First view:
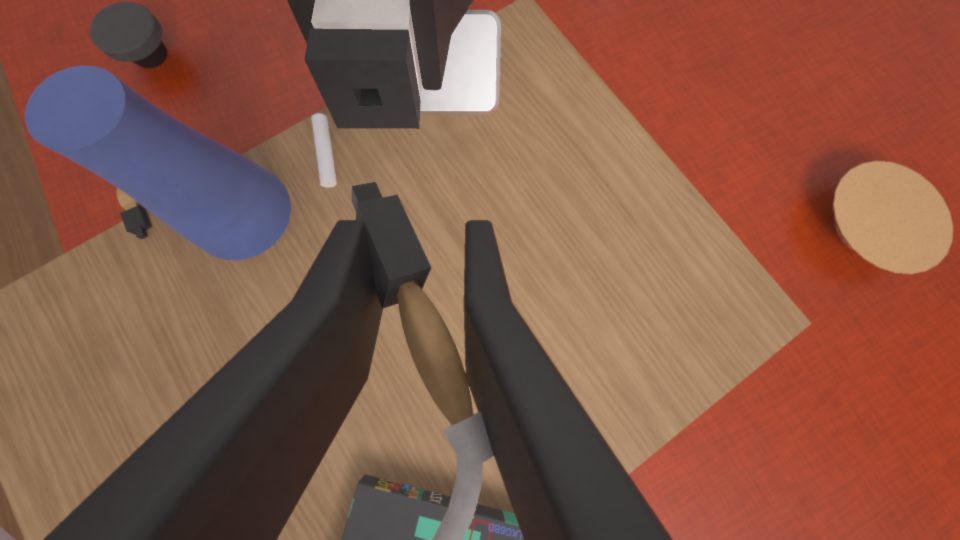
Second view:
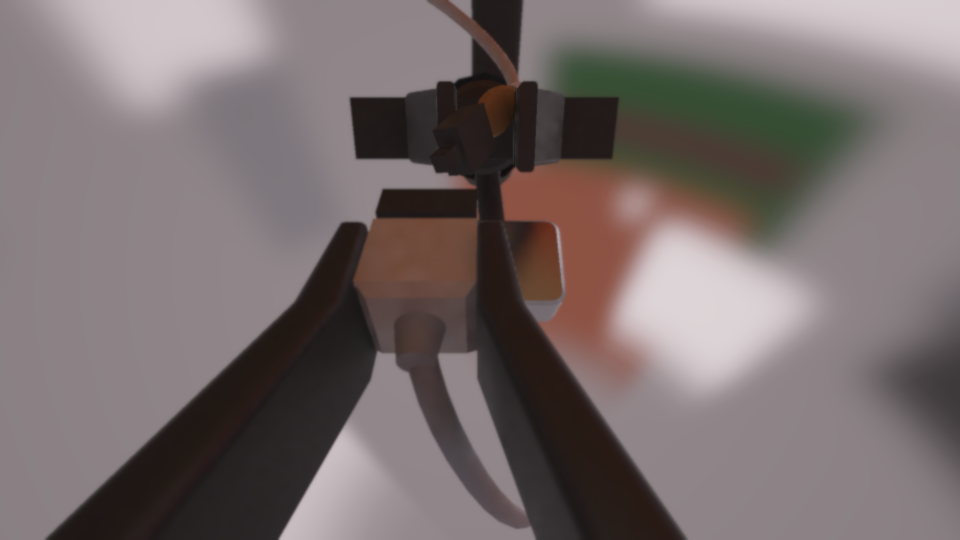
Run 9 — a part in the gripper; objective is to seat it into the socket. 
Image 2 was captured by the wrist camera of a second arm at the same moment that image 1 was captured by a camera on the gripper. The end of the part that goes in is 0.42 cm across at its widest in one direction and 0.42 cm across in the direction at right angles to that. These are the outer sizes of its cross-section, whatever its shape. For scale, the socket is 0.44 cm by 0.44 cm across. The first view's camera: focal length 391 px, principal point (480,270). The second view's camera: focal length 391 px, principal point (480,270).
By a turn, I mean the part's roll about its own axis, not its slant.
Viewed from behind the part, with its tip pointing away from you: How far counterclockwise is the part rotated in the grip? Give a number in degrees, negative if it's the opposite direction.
-18.3
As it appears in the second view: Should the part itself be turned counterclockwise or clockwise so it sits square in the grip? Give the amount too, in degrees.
18.3 deg clockwise
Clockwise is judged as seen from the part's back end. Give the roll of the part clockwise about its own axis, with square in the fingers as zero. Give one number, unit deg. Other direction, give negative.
18.3
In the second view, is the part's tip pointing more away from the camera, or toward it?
Toward
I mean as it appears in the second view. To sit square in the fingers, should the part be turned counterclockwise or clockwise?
Clockwise
